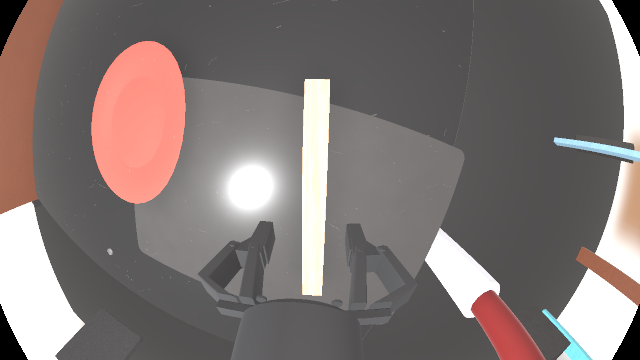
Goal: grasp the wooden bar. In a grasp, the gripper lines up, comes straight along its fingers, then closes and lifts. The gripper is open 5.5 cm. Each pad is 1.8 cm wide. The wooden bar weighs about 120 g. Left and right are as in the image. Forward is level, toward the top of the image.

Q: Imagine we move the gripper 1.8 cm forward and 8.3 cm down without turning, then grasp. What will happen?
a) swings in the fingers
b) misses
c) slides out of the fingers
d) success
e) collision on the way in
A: d

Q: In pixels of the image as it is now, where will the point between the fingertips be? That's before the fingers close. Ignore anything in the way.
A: (314, 183)

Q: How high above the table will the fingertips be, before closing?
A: 1.1 cm
